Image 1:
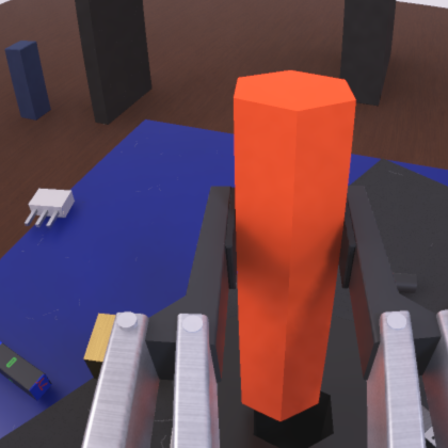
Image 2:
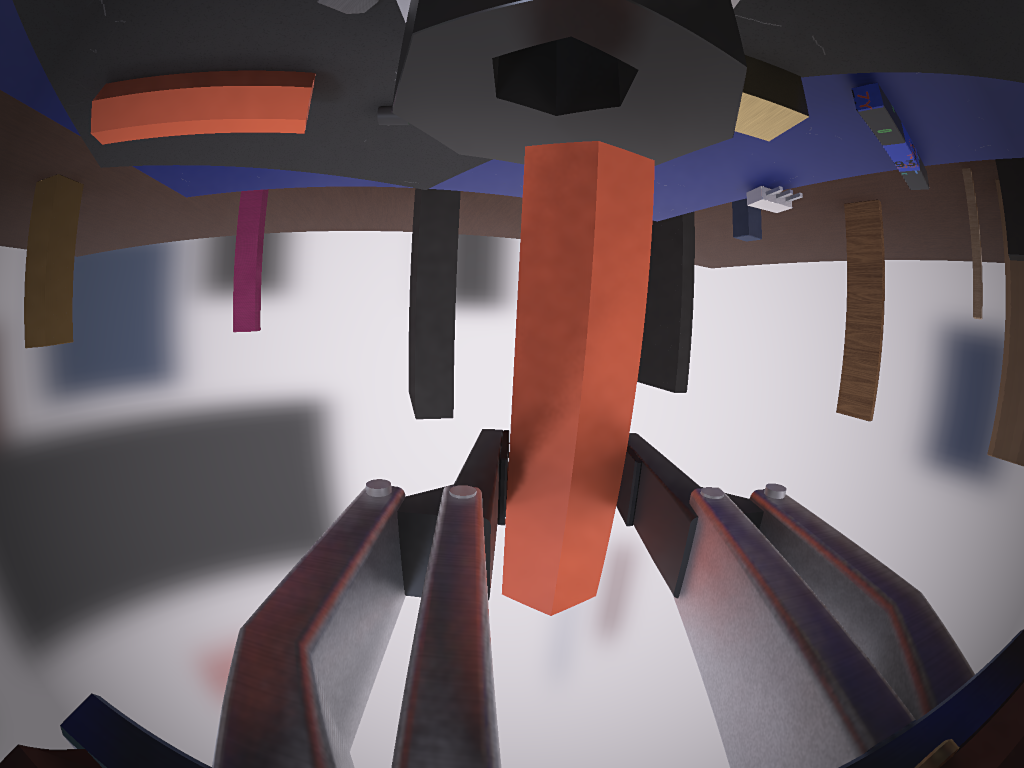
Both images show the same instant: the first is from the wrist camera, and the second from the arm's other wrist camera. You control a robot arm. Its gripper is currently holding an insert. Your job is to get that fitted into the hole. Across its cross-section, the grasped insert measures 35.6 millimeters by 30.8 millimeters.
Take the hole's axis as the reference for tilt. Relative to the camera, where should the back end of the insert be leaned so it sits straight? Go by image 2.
Toward the camera
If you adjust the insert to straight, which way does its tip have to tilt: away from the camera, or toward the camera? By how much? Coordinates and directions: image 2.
Away from the camera, 7 degrees
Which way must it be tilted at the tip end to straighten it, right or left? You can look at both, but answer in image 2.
left
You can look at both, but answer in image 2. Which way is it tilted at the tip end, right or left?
right
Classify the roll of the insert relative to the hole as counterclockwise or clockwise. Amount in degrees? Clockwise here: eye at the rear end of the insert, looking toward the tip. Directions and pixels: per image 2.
0 degrees
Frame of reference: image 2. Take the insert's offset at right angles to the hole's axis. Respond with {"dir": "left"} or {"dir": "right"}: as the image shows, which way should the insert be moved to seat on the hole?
{"dir": "left"}
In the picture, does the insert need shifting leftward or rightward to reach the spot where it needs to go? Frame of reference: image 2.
It needs shifting leftward.
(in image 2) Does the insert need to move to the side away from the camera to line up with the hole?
No
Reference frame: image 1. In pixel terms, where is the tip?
(279, 386)
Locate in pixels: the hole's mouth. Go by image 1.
(293, 415)
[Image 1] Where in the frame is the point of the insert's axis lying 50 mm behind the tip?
(284, 303)
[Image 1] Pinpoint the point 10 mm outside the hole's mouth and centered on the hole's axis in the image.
(294, 405)
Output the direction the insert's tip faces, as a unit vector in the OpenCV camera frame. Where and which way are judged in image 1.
[-0.02, 0.91, 0.41]
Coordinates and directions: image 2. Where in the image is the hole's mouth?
(562, 82)
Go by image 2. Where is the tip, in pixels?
(585, 161)
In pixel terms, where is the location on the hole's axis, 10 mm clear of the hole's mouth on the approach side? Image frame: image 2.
(562, 113)
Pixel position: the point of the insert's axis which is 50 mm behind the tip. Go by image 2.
(573, 352)
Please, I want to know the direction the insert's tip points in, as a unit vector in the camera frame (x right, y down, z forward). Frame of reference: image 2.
[0.05, -0.96, -0.28]
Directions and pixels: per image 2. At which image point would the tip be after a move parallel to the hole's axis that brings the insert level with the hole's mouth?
(585, 90)
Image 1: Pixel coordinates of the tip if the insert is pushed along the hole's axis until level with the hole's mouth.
(278, 408)
